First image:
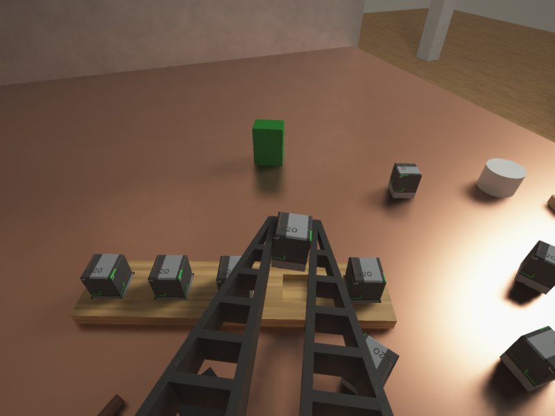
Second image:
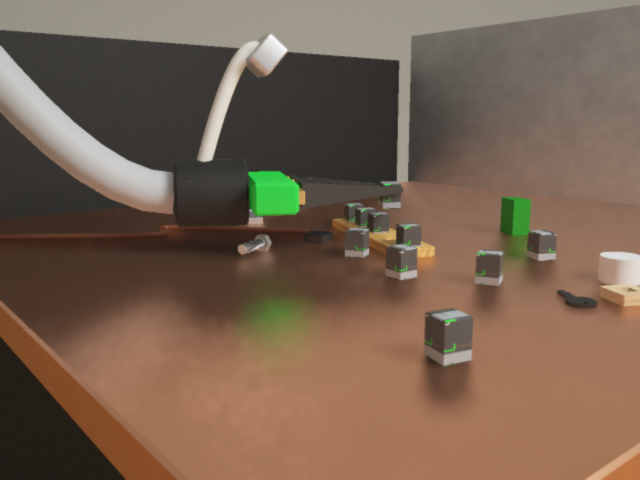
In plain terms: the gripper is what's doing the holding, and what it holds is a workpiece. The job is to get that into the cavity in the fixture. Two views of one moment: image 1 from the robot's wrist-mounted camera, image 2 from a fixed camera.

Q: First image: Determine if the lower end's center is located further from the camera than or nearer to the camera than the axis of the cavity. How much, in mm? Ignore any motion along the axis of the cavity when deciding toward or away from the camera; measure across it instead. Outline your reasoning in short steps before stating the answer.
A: The first image: lower end at (289, 257), cavity at (298, 287)
The second image: lower end at (388, 207), cavity at (392, 237)
Let g be the gap along the axis, d the offset away from the first image's camera, and s the offset to the right in the first image
s ≈ -6.7 mm
In the first image it looks 16.0 mm out along the axis: 0.57 g + 0.82 d + 0.02 s = 16.0
In the second image it looks 31.5 mm out along the axis: 0.98 g + 0.06 d - 0.18 s = 31.5
Solving: g = 31.0 mm, d = -1.9 mm
=> nearer, 1.9 mm

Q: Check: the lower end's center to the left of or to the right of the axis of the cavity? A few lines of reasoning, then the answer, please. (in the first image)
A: Lower end at (289, 257), cavity at (298, 287)
Gap along the axis ≈ 31.0 mm
Pushed straight in, it lands at (288, 289)
Its miss has a component of 10.7 px to the left
Scale that way ≈ 1.59 px/mm
Offset = 10.7 / 1.59 = 6.7 mm
=> left

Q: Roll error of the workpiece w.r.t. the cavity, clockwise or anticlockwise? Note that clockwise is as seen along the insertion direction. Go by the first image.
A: clockwise

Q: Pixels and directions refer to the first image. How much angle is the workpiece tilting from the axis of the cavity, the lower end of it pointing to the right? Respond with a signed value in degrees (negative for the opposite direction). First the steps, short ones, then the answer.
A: Lower end at (289, 257)
20 mm back along its center line: (293, 232)
If it were straight, that would be at (290, 232)
The difference has a component of 2.9 px to the right
At about 1.92 px/mm, that's 2.9 / 1.92 = 1.5 mm
Its rear end leans asin(1.5 / 20) = 4° that way, so its lower end points to the left
=> -4
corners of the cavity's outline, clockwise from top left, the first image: (282, 274), (314, 274), (316, 302), (282, 301)
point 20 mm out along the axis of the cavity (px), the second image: (392, 218)
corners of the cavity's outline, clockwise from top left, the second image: (379, 236), (397, 235), (405, 238), (386, 240)
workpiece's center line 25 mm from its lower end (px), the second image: (390, 183)
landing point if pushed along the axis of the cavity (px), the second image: (388, 236)

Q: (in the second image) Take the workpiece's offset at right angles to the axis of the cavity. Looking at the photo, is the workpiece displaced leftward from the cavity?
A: Yes

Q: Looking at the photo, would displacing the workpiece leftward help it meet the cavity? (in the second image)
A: No
